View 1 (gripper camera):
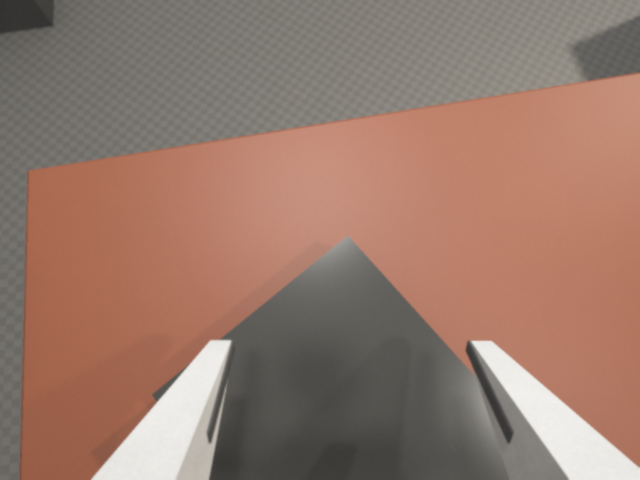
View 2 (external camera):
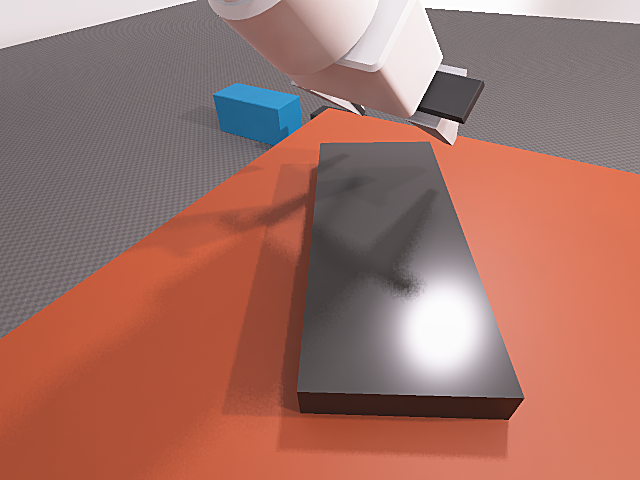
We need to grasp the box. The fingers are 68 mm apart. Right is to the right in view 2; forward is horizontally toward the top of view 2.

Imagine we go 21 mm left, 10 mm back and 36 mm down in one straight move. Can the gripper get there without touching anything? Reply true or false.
false
